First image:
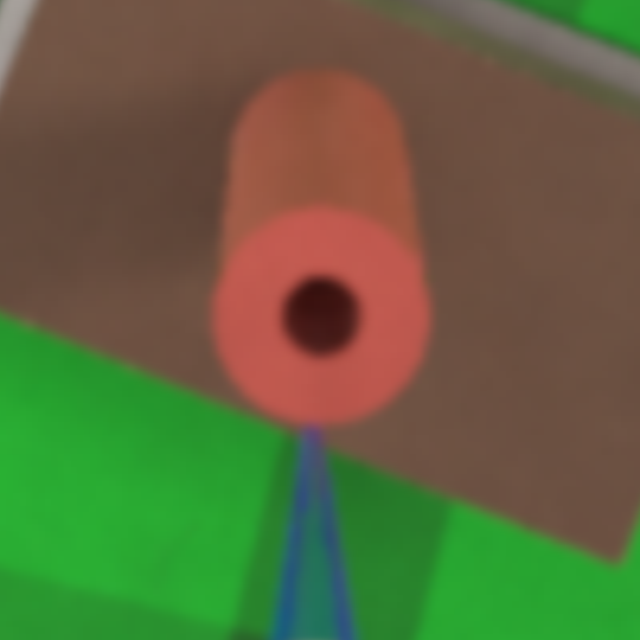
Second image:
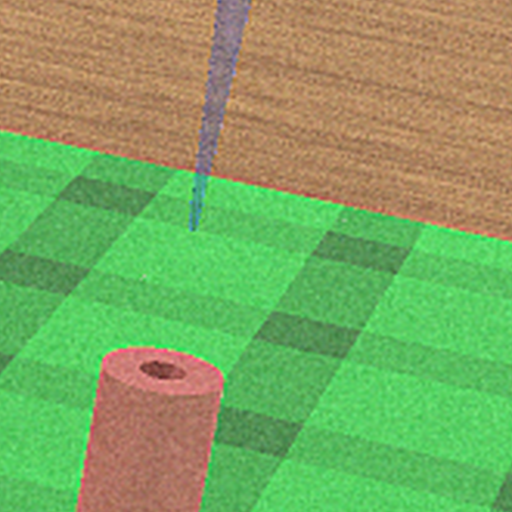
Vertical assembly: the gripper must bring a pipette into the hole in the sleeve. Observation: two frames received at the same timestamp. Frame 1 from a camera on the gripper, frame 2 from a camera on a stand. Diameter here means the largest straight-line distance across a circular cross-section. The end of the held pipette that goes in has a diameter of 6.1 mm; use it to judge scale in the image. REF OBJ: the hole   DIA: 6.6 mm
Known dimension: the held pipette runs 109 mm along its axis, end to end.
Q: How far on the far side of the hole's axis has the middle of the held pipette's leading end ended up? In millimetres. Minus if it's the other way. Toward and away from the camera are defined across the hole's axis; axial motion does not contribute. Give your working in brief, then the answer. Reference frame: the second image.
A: The second image: tip at (192, 229), hole at (162, 370)
The first image: tip at (312, 432), hole at (321, 316)
Let g be the gap along the axis, d the offset away from the second image's camera, and s the offset to the right in the second image
s ≈ 0.5 mm
In the second image it looks 19.8 mm out along the axis: 0.93 g + 0.36 d = 19.8
In the first image it looks 8.1 mm out along the axis: 0.27 g + 0.96 d - 0.09 s = 8.1
Solving: g = 20.2 mm, d = 2.8 mm
=> +2.8
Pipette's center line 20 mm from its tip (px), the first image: (313, 528)
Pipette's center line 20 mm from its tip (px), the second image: (217, 90)
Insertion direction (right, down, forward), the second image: [-0.10, 0.89, 0.44]
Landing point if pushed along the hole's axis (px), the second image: (167, 363)
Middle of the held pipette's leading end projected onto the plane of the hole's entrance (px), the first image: (312, 352)

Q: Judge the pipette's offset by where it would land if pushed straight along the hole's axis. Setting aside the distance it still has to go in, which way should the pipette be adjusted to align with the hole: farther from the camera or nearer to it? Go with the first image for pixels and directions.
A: Nearer

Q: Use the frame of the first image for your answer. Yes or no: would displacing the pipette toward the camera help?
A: Yes
